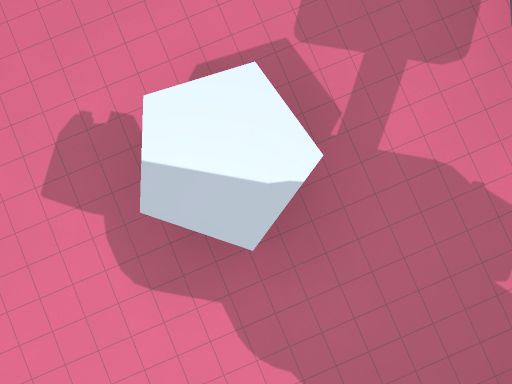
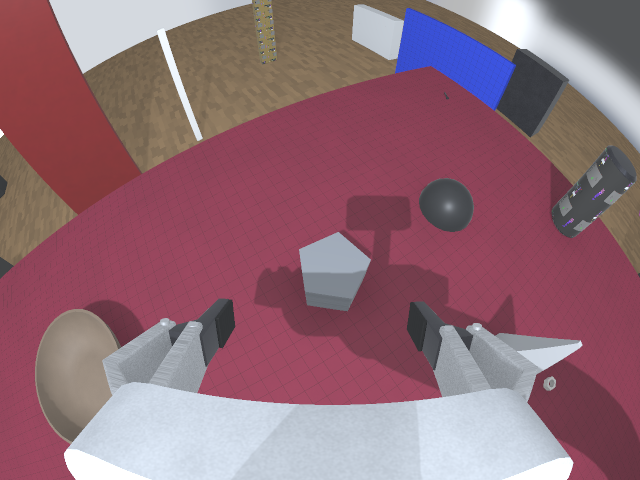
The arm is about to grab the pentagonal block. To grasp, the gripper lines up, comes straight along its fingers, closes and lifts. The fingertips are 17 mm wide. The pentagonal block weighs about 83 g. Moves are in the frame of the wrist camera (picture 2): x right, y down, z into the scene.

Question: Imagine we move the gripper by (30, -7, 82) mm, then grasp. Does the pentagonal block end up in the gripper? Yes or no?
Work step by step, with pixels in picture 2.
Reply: Open fingertips: (298, 280) and (413, 281)
Their height above the table: 26 mm
Way in: clear.
The fingers overlap it by 22 mm from their tips.
Width at the pads: 50 mm
Once gripped, the pads press on it about 20° from head-on.
Weight: about 83 g
Center of mass: (332, 274)
The pads can hold that.
Answer: Yes

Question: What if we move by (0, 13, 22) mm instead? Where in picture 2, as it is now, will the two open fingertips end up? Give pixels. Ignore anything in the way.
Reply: (245, 324) and (397, 326)

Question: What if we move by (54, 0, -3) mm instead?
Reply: (330, 316) and (490, 310)

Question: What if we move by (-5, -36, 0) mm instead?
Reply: (224, 249) and (402, 252)

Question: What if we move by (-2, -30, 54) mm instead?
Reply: (251, 255) and (385, 257)

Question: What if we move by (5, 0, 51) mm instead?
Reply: (261, 296) and (394, 297)

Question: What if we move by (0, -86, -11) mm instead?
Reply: (228, 155) and (414, 158)

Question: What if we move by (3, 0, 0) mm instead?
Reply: (238, 313) and (412, 315)

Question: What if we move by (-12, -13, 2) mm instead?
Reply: (214, 289) and (388, 293)
